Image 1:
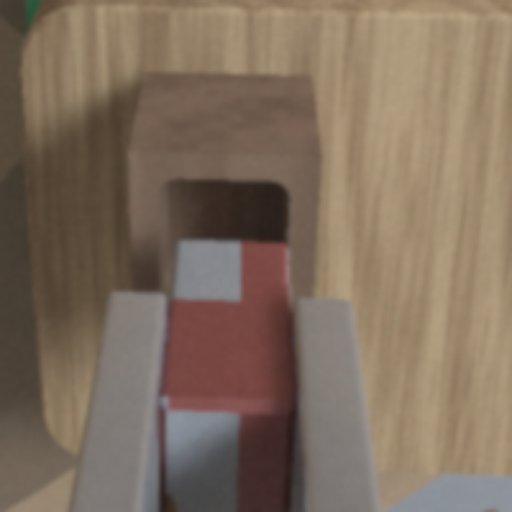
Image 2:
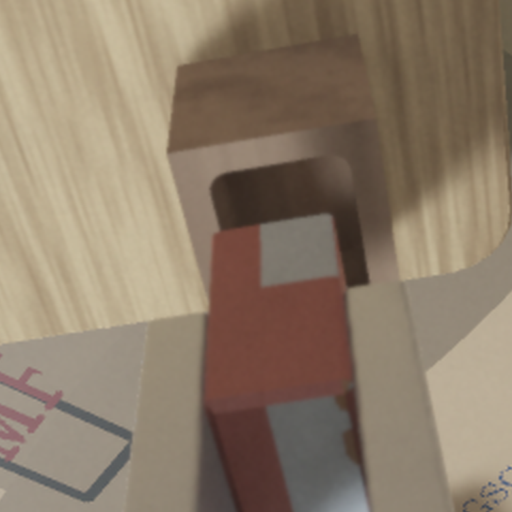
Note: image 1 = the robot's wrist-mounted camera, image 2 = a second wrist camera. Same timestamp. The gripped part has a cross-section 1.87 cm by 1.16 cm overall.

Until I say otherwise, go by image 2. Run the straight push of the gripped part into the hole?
Yes. It's lined up and straight, so guide it straight in.

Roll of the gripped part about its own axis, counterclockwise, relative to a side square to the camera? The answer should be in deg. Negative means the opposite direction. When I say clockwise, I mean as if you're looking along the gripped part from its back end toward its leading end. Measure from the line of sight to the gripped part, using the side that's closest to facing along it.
7.7
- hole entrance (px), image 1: (222, 260)
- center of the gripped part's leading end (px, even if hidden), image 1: (229, 310)
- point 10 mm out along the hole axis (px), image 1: (220, 318)
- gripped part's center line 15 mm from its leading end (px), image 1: (227, 414)
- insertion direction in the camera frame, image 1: [0.04, -0.40, 0.91]
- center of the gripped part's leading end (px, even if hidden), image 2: (288, 294)
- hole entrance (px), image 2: (294, 249)
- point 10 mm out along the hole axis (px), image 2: (298, 309)
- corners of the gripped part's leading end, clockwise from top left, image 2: (220, 233), (324, 216), (350, 350), (254, 365)
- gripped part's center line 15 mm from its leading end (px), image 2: (293, 402)
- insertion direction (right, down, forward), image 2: [-0.02, -0.55, 0.83]
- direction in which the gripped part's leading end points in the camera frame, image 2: [-0.02, -0.55, 0.83]
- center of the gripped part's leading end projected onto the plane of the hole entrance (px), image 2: (285, 246)
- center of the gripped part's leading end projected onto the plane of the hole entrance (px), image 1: (230, 264)
